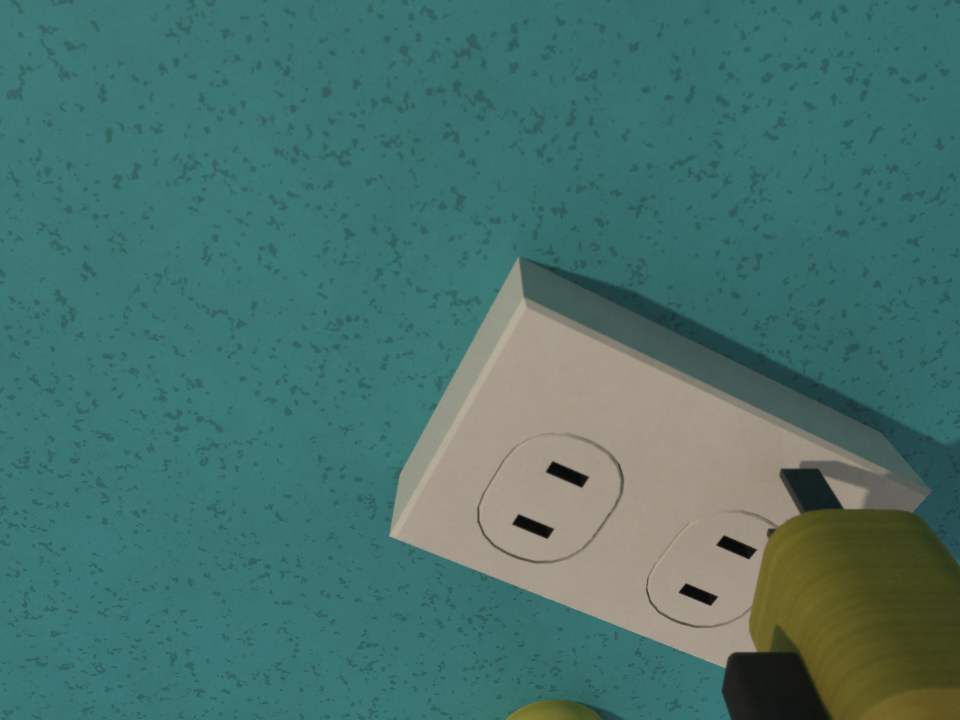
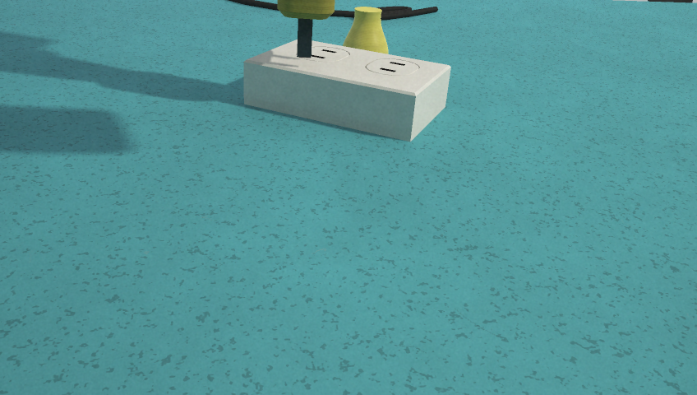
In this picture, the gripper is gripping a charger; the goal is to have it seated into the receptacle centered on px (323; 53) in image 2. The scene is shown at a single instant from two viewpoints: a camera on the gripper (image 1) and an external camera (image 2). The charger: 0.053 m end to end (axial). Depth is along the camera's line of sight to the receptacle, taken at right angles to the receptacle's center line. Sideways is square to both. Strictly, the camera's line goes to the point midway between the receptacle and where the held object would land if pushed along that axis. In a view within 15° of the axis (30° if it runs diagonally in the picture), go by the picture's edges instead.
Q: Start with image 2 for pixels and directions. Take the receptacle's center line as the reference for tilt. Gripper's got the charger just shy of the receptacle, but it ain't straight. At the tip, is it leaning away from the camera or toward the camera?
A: Toward
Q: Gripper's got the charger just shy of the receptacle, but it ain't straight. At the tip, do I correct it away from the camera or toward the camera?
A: Away
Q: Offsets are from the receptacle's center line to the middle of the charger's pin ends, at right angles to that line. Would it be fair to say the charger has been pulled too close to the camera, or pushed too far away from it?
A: pulled
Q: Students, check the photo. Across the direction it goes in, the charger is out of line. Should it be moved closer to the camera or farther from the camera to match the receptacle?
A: Farther
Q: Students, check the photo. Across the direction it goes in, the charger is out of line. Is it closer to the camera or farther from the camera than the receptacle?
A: Closer
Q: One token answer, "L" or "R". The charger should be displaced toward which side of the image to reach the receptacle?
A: R
